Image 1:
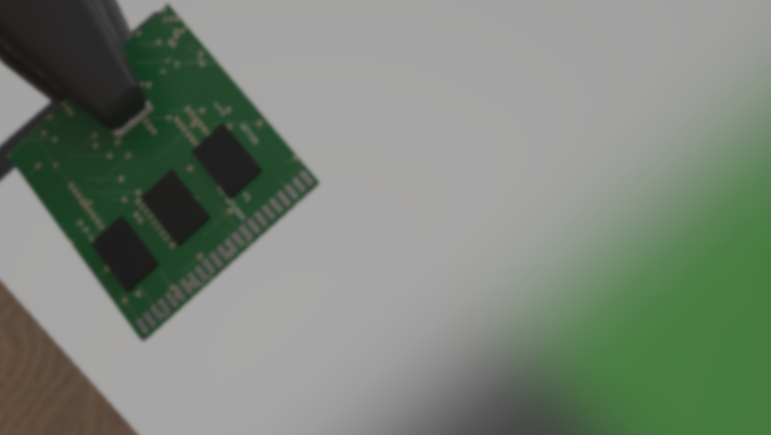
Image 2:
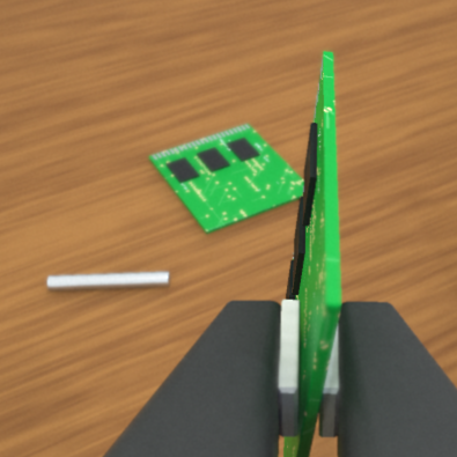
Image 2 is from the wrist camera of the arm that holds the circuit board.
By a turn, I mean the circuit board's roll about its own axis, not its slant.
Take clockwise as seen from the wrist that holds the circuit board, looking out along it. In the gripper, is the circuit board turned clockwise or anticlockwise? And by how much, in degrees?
Clockwise, 7°
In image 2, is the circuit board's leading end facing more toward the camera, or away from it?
Away
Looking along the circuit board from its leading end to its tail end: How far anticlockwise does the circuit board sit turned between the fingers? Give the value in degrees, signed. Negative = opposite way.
7
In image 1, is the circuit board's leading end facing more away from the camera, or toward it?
Toward
